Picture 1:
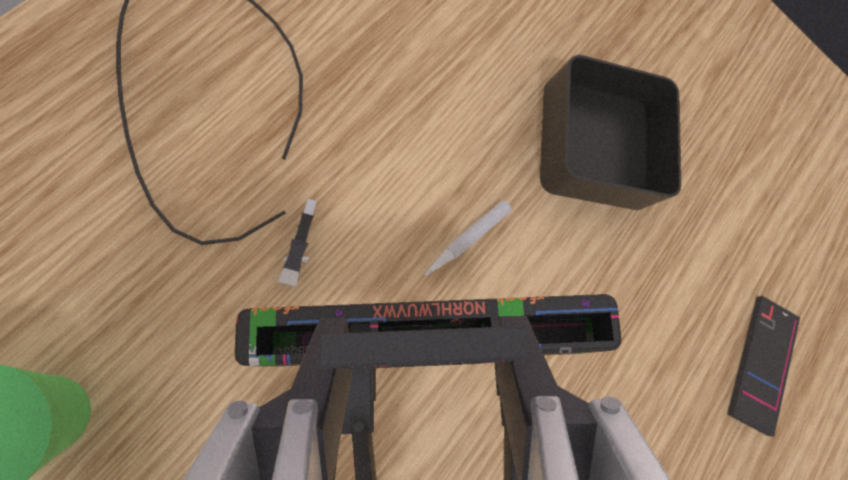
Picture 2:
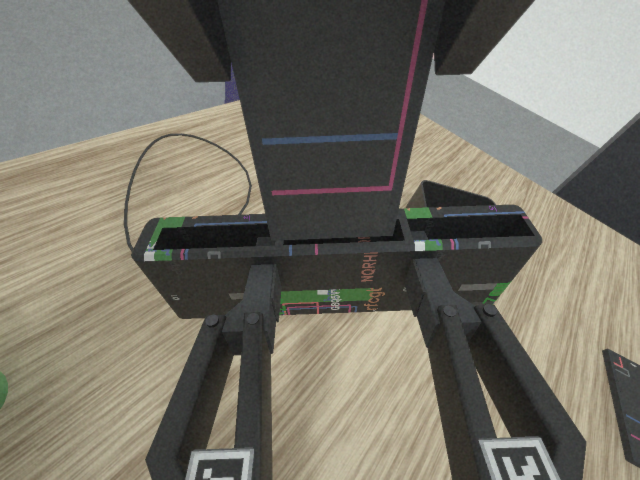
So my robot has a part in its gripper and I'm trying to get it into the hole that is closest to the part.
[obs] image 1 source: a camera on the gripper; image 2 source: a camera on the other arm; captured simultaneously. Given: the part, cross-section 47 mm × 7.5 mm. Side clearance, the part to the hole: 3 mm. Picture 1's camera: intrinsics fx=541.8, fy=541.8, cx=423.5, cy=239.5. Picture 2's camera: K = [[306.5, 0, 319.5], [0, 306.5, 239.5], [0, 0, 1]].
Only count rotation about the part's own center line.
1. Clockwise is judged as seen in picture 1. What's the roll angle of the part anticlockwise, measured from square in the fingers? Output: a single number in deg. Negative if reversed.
2
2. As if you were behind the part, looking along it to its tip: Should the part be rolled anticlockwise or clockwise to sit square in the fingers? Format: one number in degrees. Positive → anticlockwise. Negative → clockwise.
-2
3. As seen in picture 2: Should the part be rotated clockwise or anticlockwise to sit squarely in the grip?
Clockwise
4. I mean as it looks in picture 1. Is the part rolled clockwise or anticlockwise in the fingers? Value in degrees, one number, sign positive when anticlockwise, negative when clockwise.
2
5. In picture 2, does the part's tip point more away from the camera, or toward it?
Away
